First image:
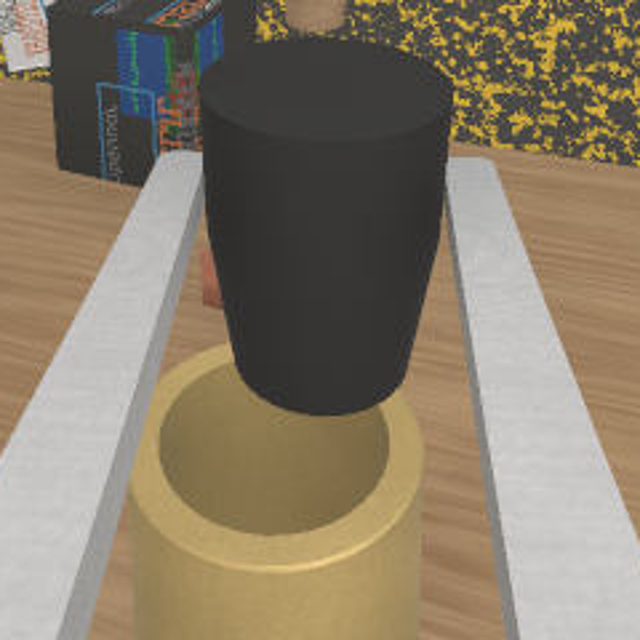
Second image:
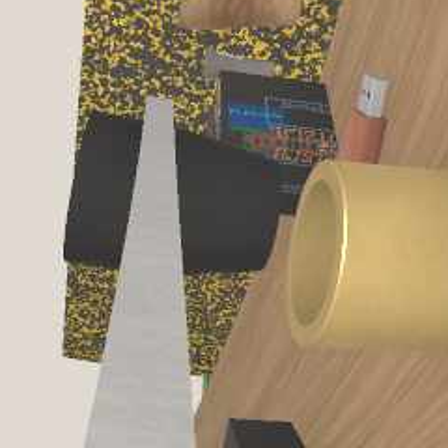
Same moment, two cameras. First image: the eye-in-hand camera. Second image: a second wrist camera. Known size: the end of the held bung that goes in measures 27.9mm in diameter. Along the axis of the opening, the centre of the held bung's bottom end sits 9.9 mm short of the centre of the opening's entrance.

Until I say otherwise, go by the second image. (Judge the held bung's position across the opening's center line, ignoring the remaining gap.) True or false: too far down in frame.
False

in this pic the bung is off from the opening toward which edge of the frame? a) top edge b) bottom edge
a

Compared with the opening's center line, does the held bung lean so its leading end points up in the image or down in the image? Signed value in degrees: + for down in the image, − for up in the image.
1.4

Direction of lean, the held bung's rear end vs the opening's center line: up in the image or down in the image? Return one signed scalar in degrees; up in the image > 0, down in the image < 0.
1.4

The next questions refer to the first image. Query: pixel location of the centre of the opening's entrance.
(273, 434)

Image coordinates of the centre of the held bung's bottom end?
(320, 352)

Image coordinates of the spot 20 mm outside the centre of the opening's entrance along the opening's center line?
(271, 294)

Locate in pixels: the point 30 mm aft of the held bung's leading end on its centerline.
(324, 130)

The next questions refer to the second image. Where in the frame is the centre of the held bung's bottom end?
(267, 215)

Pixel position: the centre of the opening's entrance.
(311, 253)

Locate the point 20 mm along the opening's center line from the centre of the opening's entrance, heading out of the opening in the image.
(210, 242)

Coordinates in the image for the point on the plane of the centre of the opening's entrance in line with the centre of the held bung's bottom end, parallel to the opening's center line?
(316, 220)

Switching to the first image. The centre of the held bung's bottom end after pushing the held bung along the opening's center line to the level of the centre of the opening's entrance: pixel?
(320, 419)
